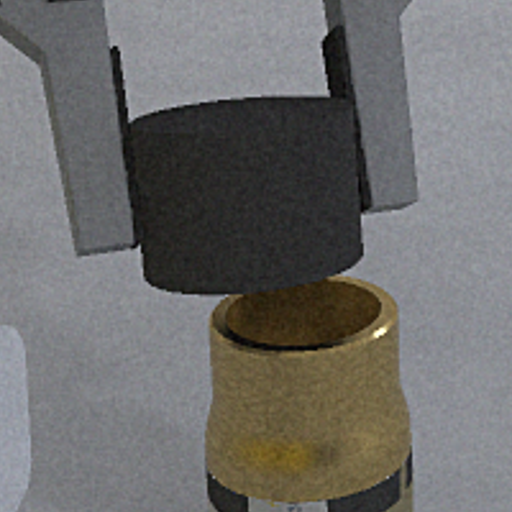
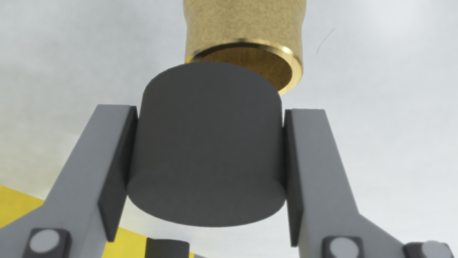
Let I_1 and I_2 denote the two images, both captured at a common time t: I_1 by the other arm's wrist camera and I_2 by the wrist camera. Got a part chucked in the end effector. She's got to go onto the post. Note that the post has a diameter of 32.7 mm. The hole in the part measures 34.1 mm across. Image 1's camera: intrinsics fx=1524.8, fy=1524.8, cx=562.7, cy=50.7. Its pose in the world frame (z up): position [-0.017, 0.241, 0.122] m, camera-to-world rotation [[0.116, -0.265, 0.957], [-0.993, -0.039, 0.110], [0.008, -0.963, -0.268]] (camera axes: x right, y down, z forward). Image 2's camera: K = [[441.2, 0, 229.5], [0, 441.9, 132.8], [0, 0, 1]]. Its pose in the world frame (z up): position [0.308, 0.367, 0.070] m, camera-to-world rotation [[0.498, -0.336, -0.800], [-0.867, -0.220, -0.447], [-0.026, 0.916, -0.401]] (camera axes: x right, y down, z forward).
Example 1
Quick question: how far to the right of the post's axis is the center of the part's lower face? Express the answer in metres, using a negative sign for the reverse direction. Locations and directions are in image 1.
-0.0079
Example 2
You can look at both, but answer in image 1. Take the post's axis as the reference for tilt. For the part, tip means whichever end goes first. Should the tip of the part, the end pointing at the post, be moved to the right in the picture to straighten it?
No
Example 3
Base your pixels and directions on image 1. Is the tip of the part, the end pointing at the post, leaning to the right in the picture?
Yes
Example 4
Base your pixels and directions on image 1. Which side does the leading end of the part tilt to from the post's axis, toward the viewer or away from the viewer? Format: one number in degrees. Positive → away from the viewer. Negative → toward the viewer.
-9.0
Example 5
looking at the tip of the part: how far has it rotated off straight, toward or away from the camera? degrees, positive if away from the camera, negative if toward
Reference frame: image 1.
-9.0°
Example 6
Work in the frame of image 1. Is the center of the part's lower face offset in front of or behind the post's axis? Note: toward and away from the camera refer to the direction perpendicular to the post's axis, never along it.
In front
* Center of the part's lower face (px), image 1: (255, 264)
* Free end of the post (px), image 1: (304, 310)
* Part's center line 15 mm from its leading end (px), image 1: (247, 178)
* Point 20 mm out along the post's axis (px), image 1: (299, 202)
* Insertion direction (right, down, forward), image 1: [-0.01, 0.96, 0.27]
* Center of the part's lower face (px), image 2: (212, 107)
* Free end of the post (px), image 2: (243, 75)
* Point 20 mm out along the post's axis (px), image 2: (242, 143)
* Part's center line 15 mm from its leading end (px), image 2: (209, 157)
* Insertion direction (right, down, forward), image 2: [0.03, -0.92, 0.40]
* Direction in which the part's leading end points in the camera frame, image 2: [0.03, -0.84, 0.54]
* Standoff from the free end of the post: 0.0100 m
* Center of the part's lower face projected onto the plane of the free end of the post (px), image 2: (213, 75)
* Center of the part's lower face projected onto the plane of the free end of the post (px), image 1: (258, 318)
